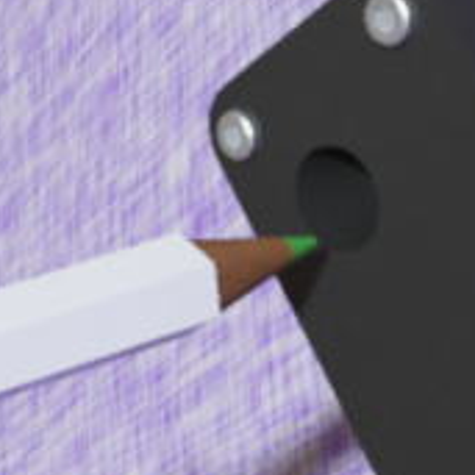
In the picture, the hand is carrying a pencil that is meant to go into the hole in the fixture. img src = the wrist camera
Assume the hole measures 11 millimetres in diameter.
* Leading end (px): (312, 241)
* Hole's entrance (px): (336, 199)
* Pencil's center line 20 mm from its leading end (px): (154, 293)
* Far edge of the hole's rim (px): (299, 211)
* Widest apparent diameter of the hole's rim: 110 px
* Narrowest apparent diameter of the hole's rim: 80 px
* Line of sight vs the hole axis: 47°
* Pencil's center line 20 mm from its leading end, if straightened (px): (154, 293)
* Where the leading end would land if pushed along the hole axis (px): (346, 230)
